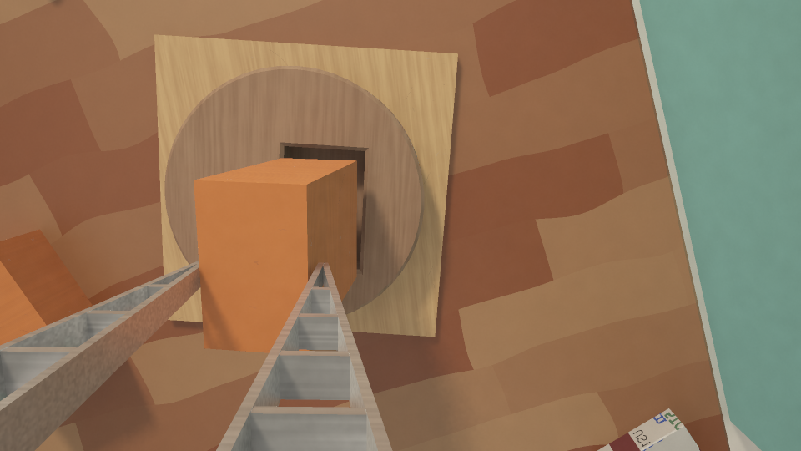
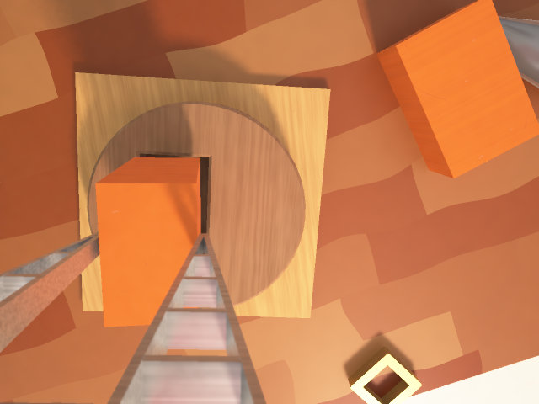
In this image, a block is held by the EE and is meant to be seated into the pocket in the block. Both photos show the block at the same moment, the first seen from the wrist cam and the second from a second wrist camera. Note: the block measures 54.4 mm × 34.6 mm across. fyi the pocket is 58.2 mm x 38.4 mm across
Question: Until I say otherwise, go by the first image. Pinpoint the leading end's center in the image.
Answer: [319, 218]
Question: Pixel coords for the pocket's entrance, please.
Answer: [322, 210]
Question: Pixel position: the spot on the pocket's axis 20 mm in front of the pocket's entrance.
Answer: [314, 218]
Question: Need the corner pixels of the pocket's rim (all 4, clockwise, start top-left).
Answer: [283, 146], [365, 151], [359, 270], [281, 265]
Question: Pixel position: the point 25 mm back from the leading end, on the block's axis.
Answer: [304, 230]
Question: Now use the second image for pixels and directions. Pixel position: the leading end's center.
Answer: [168, 207]
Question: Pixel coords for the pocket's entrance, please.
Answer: [173, 206]
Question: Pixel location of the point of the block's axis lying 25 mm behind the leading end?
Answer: [164, 218]
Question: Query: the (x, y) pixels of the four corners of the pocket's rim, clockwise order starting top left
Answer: [138, 153], [208, 157], [205, 256], [139, 253]
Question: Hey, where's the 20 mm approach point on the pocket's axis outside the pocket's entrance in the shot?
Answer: [166, 215]
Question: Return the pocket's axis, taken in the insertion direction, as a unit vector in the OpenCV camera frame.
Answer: [-0.05, -0.21, 0.98]
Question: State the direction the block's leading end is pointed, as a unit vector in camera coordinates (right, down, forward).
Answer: [-0.14, -0.21, 0.97]
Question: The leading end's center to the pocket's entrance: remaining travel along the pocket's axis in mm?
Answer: 11 mm
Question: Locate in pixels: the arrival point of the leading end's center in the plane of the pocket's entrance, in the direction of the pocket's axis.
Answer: [172, 203]
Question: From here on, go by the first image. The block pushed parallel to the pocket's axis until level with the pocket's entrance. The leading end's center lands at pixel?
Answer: [323, 214]
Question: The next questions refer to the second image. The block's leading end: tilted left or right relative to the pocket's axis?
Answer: left
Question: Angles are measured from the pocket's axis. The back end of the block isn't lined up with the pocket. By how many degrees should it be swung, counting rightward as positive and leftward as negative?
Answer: -5°
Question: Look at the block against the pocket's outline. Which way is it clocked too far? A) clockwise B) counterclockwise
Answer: B
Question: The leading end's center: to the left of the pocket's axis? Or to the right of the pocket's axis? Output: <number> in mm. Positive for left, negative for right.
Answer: 1
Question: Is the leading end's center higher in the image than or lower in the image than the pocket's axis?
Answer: higher
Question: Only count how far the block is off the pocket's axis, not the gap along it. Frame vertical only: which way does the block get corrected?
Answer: Toward the bottom
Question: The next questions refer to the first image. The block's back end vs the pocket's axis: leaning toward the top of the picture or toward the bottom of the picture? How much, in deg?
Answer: 0 deg
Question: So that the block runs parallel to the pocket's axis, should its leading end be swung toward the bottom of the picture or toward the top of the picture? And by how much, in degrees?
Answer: 0 deg
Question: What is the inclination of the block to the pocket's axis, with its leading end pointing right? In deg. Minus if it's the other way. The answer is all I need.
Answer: 5
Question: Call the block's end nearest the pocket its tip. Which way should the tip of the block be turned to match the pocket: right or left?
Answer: Left
